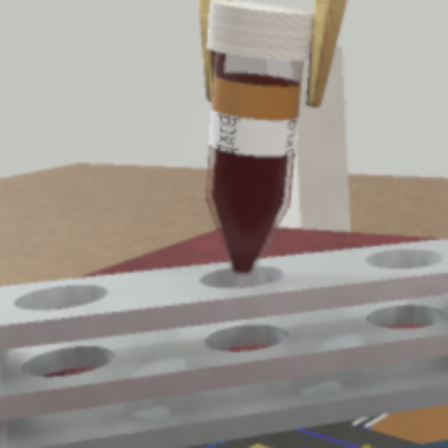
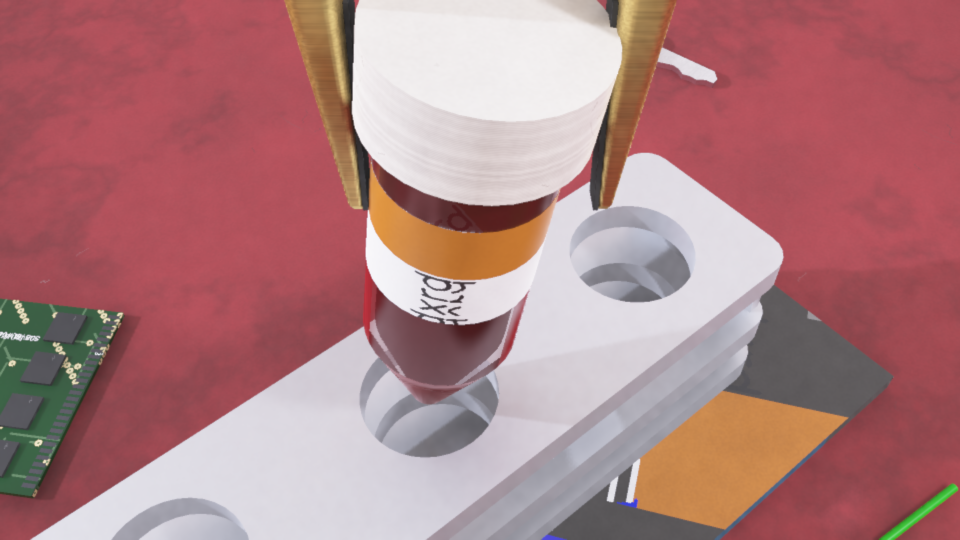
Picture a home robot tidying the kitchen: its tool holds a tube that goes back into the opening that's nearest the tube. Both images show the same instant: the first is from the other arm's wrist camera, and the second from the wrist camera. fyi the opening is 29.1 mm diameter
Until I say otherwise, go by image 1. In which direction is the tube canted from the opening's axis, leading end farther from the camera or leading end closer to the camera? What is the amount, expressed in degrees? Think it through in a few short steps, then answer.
If it were straight, the tube would be seen about 76° from end-on
It's seen about 71° from end-on
Its top leans 76 - 71 = 5° closer to the camera, so its leading end points farther from the camera
So: 5° farther
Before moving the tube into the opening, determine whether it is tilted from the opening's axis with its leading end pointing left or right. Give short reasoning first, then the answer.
Leading end at x=242, y=272
50 mm back along its center line: x=254, y=129
If it were straight, that would be at x=232, y=127
The difference has a component of 21.6 px right
At about 3.05 px/mm, that's 21.6 / 3.05 = 7.1 mm
Its top leans asin(7.1 / 50) = 8° that way, so its leading end points left
So: Left
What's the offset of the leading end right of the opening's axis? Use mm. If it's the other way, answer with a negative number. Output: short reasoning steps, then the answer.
Leading end at x=242, y=272, opening at x=242, y=276
Gap along the axis ≈ 1.6 mm
Pushed straight in, it lands at x=242, y=276
Its miss has a component of 0.1 px right
Scale that way ≈ 2.94 px/mm
Offset = 0.1 / 2.94 = 0.0 mm
So: 0.0
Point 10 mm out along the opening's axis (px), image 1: x=240, y=248
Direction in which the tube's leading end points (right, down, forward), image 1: [-0.12, 0.96, 0.26]
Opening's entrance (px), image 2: x=429, y=393
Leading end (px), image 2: x=428, y=389
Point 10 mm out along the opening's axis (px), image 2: x=425, y=367
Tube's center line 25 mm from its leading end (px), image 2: x=440, y=320
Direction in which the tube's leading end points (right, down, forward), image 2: [-0.13, 0.61, 0.78]
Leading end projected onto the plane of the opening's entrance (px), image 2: x=429, y=393
